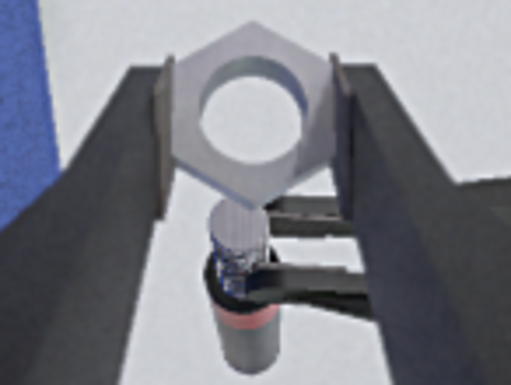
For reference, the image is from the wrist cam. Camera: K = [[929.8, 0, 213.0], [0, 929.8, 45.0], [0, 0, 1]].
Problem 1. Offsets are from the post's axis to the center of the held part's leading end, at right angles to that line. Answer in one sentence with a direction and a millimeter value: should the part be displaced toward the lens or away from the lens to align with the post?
It should be displaced 6.1 mm away from the lens.
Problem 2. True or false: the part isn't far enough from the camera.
True
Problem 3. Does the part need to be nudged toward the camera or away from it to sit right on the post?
Away from it
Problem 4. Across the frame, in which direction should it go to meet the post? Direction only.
left
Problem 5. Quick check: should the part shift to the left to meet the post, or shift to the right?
It should shift to the left.
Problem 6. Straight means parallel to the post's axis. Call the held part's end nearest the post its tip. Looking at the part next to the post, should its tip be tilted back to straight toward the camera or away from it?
Its tip should be tilted back toward the camera.
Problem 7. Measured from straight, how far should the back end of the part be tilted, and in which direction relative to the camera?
11°, away from the camera
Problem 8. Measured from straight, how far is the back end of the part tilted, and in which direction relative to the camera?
11°, toward the camera
